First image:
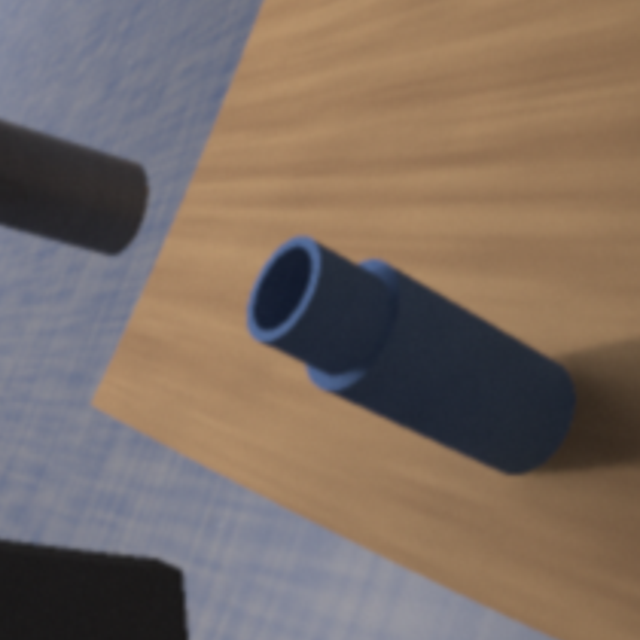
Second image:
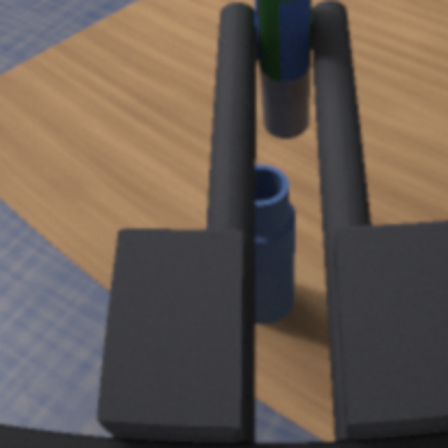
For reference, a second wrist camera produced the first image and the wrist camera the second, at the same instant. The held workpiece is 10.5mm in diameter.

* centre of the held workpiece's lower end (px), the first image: [124, 209]
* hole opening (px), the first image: [281, 288]
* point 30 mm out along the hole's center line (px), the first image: [82, 184]
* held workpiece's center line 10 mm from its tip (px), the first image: [42, 185]
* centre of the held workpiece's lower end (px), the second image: [286, 121]
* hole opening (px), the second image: [260, 184]
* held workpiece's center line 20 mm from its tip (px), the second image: [284, 60]
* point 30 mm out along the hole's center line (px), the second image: [258, 91]
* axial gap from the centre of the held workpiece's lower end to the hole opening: 27.4 mm
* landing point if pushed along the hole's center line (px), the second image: [285, 205]
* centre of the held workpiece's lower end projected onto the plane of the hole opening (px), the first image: [316, 309]
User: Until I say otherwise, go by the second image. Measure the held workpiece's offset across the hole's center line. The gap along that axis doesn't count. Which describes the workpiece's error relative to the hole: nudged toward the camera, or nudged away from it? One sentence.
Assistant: It's nudged toward the camera.
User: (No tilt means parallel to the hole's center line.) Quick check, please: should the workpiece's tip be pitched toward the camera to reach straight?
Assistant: Yes
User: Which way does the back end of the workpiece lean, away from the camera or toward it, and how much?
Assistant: Toward the camera, 12 degrees.
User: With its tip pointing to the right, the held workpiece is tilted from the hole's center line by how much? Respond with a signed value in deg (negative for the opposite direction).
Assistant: 2
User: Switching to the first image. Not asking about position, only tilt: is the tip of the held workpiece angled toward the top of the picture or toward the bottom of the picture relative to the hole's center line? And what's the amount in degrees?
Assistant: 10° up
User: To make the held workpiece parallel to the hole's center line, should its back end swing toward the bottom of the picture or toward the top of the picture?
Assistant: up
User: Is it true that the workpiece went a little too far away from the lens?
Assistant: No
